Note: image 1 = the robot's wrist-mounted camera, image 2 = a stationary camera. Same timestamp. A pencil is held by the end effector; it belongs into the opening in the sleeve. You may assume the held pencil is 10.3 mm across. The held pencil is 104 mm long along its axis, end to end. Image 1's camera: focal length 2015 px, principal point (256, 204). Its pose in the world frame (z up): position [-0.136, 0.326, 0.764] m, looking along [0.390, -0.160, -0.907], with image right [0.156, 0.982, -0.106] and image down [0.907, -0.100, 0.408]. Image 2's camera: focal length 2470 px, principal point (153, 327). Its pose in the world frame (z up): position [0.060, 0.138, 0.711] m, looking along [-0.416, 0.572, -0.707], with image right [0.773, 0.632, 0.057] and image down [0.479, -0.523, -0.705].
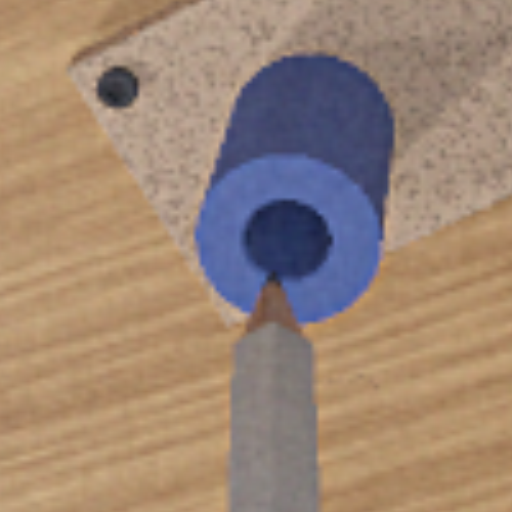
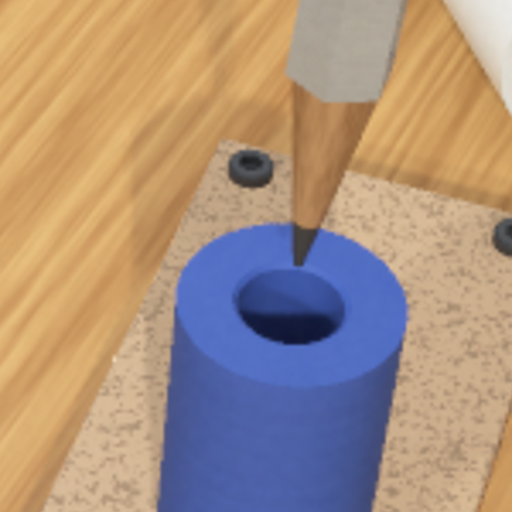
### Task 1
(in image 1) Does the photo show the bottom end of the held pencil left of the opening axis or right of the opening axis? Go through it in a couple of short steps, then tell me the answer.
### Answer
Leading end at (272, 274), opening at (288, 241)
Gap along the axis ≈ 7.0 mm
Pushed straight in, it lands at (278, 249)
Its miss has a component of 8.0 px left
Scale that way ≈ 8.02 px/mm
Offset = 8.0 / 8.02 = 1.0 mm
=> left
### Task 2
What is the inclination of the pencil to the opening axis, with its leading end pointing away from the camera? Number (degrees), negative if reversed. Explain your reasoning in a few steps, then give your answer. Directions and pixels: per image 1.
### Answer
If it were straight, the pencil would be seen about 27° from end-on
It's seen about 26° from end-on
Its tail end leans 27 - 26 = 1° toward the camera, so its leading end points away from the camera
=> 1
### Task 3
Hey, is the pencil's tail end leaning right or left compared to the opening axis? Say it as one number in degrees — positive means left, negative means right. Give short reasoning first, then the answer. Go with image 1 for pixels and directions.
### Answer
Leading end at (272, 274)
50 mm back along its center line: (273, 493)
If it were straight, that would be at (222, 496)
The difference has a component of 49.1 px right
At about 10.1 px/mm, that's 49.1 / 10.1 = 4.9 mm
Its tail end leans asin(4.9 / 50) = 6° that way, so its leading end points left
=> -6
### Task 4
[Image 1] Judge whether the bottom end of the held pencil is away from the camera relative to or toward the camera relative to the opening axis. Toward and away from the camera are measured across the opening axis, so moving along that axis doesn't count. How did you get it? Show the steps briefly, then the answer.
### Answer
Image 1: leading end at (272, 274), opening at (288, 241)
Image 2: leading end at (298, 263), opening at (291, 302)
Let g be the gap along the axis, d the offset away from image 1's camera, and s the offset to the right in image 1
s ≈ -1.0 mm
In image 1 it looks 4.3 mm out along the axis: 0.43 g + 0.9 d = 4.3
In image 2 it looks 3.8 mm out along the axis: 0.72 g - 0.55 d + 0.43 s = 3.8
Solving: g = 7.0 mm, d = 1.4 mm
=> away
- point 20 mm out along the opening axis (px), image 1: (272, 315)
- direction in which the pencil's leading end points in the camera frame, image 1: [0.01, -0.40, 0.92]
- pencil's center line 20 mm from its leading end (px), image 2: (333, 97)
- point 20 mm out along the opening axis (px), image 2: (312, 152)
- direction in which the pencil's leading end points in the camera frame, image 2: [-0.13, 0.75, 0.65]
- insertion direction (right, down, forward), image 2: [-0.06, 0.70, 0.71]
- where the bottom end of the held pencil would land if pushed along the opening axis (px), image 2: (291, 314)
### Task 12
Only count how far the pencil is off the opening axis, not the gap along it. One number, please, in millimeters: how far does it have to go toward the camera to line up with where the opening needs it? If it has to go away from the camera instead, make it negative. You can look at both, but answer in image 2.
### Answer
-1.7 mm
